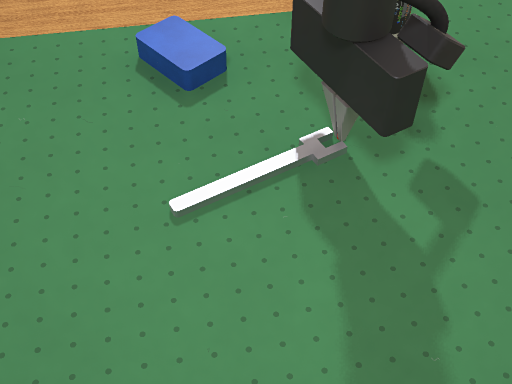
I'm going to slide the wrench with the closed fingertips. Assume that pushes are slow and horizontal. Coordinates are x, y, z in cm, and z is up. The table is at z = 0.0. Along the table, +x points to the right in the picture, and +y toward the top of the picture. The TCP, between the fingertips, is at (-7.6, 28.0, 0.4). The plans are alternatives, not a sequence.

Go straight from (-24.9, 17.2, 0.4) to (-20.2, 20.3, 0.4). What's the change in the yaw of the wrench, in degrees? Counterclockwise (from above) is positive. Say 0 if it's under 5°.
0

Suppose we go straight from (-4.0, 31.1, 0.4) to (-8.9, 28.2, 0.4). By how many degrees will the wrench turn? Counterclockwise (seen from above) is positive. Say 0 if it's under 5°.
0
